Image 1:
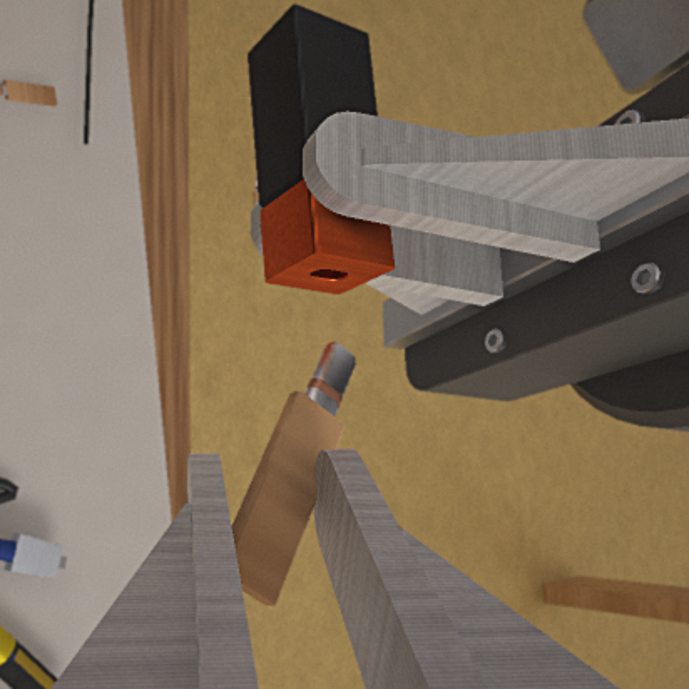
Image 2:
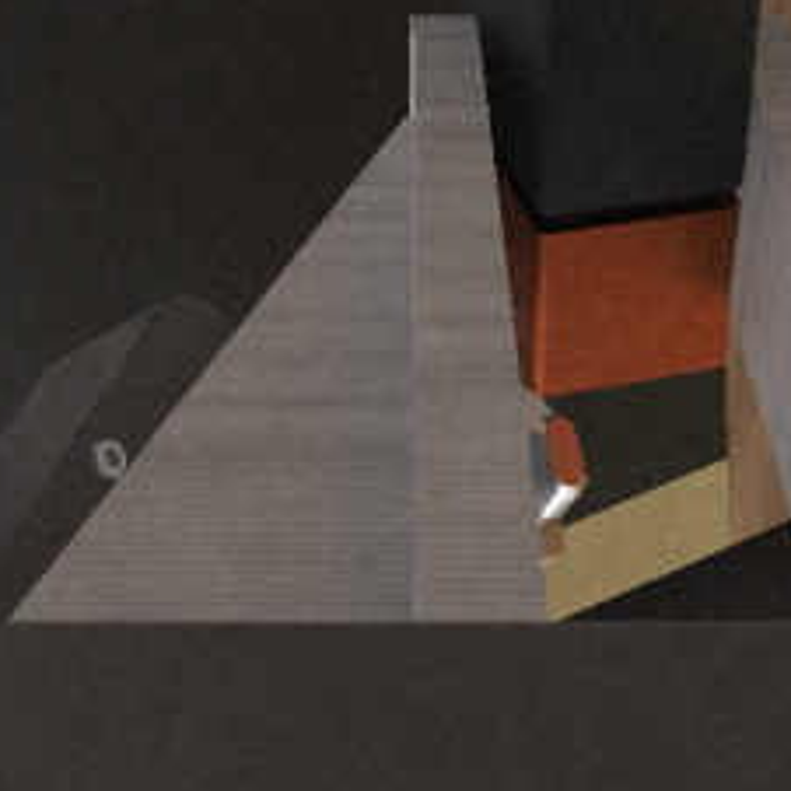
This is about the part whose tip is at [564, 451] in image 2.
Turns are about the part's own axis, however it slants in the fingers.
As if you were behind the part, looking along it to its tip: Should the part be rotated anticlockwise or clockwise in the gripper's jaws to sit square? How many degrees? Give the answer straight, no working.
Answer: 31 degrees anticlockwise
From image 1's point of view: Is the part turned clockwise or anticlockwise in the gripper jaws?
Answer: Clockwise
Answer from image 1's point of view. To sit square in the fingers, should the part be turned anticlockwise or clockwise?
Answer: Anticlockwise
